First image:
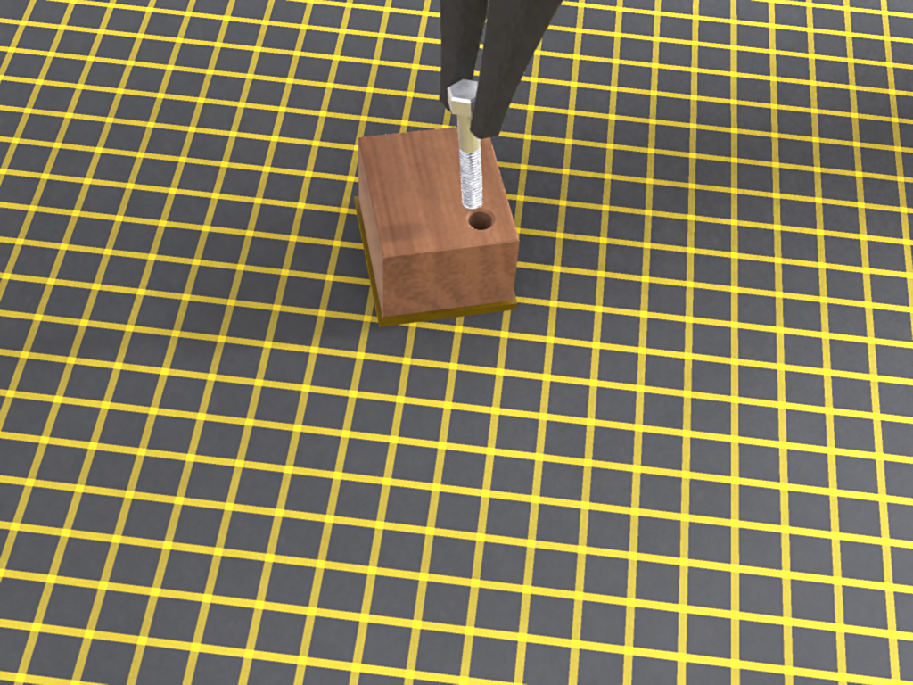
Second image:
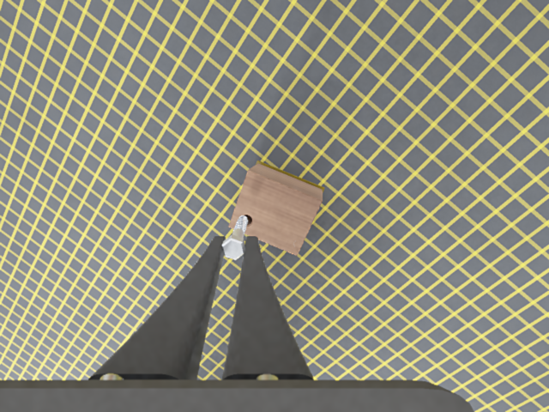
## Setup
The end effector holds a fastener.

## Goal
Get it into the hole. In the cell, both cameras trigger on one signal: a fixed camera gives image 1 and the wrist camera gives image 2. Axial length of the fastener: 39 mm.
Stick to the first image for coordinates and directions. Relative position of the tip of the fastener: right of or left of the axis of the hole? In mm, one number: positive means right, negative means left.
-3

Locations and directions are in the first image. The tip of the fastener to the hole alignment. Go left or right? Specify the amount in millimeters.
3 mm right

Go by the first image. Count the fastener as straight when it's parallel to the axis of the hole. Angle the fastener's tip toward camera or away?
away

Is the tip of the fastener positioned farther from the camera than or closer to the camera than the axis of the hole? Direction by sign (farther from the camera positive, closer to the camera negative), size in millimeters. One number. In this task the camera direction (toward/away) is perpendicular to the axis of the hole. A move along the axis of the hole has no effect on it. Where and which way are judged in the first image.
-2

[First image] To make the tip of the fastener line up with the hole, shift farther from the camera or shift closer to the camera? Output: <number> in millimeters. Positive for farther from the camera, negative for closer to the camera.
2

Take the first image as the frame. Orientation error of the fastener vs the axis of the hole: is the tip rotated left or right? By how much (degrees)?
6 deg right

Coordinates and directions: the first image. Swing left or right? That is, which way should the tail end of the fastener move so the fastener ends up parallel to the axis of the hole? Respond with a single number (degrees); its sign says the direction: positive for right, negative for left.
6
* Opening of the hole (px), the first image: [480, 219]
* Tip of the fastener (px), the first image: [472, 202]
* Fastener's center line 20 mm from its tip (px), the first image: [469, 147]
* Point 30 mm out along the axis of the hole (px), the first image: [486, 146]
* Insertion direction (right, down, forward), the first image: [-0.04, 0.59, 0.81]
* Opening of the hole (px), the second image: [246, 220]
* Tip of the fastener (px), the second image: [242, 220]
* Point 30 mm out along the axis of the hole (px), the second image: [231, 240]
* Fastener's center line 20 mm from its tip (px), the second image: [238, 233]
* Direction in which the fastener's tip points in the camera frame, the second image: [0.00, -0.29, 0.96]
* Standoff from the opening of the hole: 9 mm
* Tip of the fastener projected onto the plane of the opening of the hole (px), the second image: [246, 215]
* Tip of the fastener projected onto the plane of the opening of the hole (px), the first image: [471, 222]

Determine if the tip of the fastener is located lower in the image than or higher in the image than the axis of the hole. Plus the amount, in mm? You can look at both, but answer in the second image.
3 mm higher

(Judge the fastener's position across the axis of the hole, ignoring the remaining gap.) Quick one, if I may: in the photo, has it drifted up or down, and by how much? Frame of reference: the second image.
Up, 3 mm
